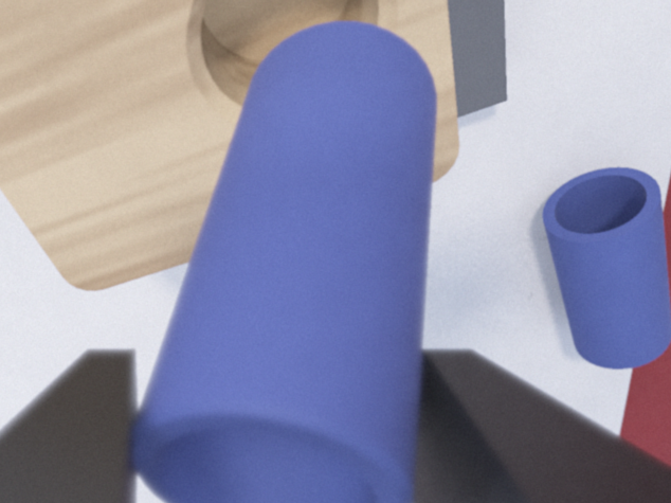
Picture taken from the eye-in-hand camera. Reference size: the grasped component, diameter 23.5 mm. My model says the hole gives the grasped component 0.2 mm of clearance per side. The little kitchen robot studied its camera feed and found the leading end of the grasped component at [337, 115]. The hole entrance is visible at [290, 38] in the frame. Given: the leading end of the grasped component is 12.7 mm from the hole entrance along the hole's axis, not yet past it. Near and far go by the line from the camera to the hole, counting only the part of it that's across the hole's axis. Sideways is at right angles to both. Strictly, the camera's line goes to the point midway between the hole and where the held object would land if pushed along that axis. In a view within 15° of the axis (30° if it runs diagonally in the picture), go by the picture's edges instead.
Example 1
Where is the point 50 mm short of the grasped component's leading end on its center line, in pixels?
[268, 453]

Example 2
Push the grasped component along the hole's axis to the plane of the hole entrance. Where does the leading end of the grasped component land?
[322, 67]

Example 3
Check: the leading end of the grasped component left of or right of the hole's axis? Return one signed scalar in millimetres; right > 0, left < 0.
2.9

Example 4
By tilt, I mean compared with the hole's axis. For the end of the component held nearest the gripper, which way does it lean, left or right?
left

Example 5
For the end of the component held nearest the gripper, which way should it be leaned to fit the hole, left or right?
right

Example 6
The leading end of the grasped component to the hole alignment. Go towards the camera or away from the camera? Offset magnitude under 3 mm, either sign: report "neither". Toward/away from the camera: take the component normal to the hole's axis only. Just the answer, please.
Towards
